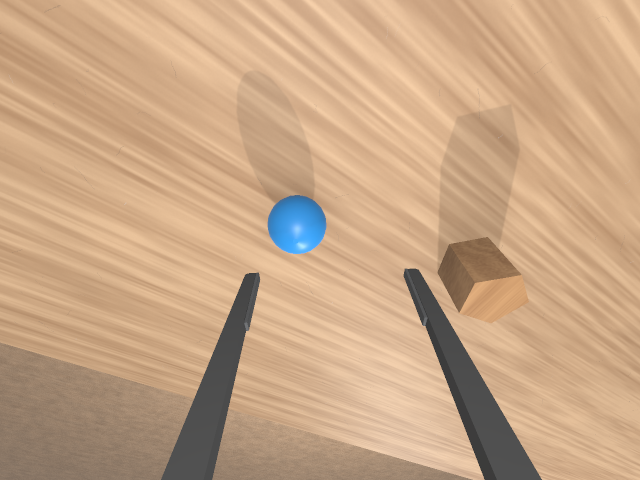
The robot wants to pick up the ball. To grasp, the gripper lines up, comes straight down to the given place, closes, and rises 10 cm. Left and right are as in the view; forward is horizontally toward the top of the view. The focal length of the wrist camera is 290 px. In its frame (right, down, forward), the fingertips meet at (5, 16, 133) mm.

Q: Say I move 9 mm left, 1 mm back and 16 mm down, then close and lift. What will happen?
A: The fingers miss it, and close on air.

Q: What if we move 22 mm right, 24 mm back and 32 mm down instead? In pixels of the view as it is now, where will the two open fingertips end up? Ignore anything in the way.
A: (308, 269) and (419, 266)

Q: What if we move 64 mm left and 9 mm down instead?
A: (128, 264) and (266, 260)

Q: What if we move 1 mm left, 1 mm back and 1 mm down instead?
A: (258, 275) and (401, 271)
